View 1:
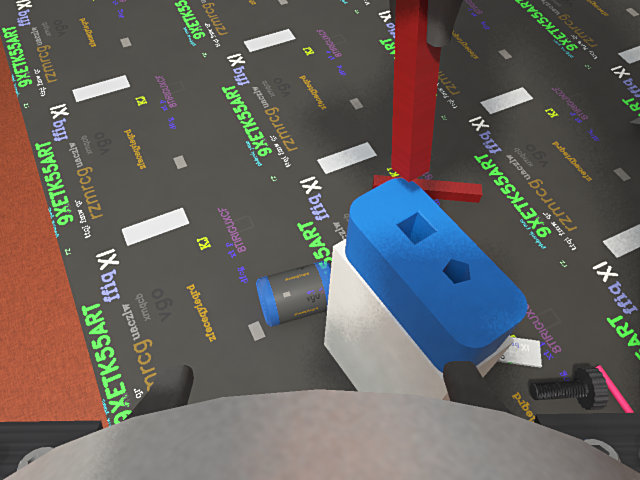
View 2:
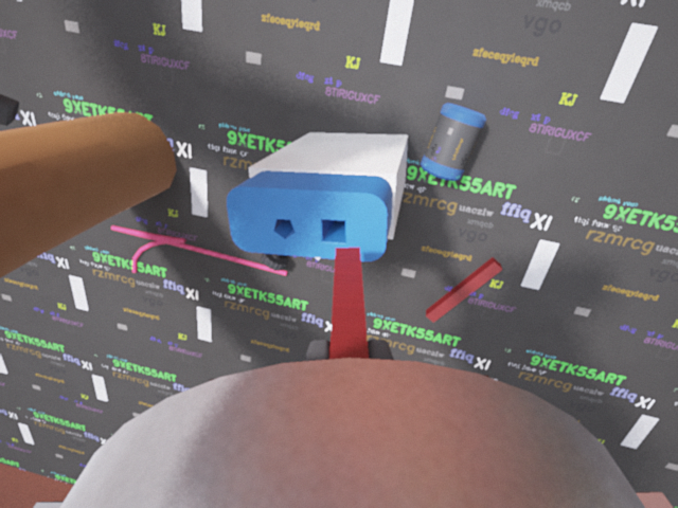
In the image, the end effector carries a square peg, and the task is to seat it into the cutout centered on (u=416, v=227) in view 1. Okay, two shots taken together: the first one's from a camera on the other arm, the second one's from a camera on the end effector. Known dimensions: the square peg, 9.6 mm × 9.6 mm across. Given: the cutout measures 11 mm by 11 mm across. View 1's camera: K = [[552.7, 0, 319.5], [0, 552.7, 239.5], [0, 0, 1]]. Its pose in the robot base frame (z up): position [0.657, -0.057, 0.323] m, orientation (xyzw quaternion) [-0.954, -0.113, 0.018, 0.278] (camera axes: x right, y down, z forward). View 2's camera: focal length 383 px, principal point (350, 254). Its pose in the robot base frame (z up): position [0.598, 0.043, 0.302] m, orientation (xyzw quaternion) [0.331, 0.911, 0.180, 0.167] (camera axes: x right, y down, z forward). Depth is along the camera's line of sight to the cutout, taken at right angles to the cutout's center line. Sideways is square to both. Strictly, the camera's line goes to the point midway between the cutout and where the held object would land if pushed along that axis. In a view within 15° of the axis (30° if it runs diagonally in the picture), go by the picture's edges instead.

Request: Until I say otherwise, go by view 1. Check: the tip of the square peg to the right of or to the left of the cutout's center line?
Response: Left
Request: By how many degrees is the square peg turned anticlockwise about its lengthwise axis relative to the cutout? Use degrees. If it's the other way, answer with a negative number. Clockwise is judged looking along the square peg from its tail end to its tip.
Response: 0
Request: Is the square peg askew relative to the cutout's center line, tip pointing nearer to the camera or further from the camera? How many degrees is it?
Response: 7° nearer
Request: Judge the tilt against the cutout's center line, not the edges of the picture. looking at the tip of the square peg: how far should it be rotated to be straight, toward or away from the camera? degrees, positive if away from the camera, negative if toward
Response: +7°
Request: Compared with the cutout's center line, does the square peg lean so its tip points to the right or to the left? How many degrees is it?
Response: 9° right
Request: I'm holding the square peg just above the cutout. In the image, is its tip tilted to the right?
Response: Yes
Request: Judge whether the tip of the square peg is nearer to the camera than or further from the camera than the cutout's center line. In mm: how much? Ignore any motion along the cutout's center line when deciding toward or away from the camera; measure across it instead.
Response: 7.5 mm further
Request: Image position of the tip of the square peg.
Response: (410, 169)
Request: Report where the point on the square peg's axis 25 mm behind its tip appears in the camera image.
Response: (413, 111)
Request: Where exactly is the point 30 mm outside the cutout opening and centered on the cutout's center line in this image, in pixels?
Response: (432, 178)
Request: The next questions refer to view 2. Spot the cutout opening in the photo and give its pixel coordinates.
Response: (333, 231)
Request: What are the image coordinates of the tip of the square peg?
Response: (347, 258)
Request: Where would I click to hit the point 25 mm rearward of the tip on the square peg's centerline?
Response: (348, 292)
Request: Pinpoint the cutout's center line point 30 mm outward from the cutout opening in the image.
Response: (316, 261)
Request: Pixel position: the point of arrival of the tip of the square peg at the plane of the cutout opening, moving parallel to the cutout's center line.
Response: (357, 235)
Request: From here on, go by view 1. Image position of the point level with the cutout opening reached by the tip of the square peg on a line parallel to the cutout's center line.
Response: (400, 206)
